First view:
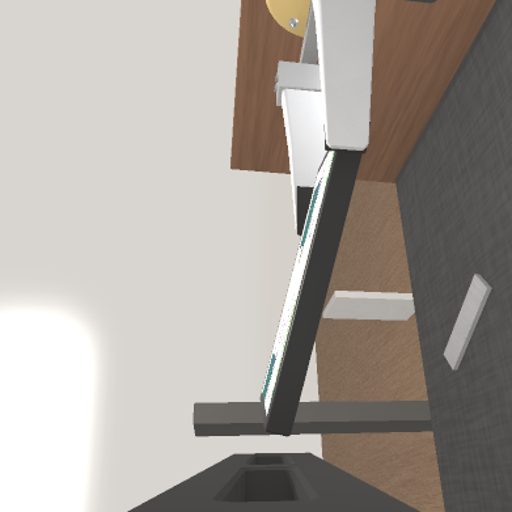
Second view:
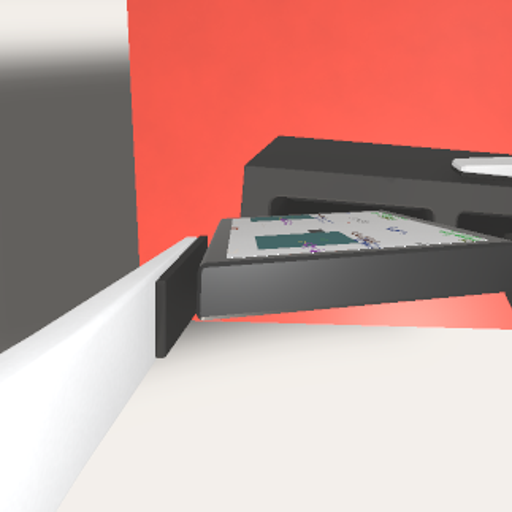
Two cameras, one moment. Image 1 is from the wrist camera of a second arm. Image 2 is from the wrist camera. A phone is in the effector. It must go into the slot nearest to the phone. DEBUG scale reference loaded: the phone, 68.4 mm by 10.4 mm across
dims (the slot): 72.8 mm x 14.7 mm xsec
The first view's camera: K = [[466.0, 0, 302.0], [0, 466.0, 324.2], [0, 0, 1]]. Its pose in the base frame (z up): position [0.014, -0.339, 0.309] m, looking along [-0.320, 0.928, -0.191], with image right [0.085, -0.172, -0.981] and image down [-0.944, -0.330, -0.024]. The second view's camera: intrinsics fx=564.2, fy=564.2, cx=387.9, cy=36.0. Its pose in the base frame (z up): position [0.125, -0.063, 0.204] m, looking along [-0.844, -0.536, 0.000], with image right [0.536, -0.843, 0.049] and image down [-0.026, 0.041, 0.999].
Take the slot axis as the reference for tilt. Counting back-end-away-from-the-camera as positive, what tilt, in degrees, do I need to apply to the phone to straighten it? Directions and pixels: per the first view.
13 degrees
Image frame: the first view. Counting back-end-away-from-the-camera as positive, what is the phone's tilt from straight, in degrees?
-13 degrees
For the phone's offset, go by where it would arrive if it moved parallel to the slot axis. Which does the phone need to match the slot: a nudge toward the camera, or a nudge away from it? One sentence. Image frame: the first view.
It needs a nudge toward the camera.
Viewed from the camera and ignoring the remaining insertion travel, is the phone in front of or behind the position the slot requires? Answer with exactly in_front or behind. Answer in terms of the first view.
behind
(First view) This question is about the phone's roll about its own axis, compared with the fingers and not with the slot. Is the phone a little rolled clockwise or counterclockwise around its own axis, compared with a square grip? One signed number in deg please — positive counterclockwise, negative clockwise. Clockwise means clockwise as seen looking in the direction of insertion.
+2
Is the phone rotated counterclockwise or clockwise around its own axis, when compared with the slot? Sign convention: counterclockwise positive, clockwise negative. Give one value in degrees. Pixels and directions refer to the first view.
+5
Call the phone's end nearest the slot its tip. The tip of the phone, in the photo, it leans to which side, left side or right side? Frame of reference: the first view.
left
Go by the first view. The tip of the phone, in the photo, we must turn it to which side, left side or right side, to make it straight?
right
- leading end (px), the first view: (272, 415)
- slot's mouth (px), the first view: (270, 458)
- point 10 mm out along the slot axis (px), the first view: (270, 432)
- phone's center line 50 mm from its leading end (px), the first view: (300, 307)
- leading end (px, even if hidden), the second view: (305, 227)
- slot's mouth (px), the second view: (351, 219)
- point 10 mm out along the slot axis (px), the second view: (350, 226)
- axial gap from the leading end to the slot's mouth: 18 mm
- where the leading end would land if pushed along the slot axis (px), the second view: (311, 214)
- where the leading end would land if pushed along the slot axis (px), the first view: (272, 456)
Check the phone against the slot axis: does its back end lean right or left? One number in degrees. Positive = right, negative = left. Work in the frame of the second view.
+10
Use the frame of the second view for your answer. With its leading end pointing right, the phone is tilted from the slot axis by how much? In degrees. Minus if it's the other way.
-10
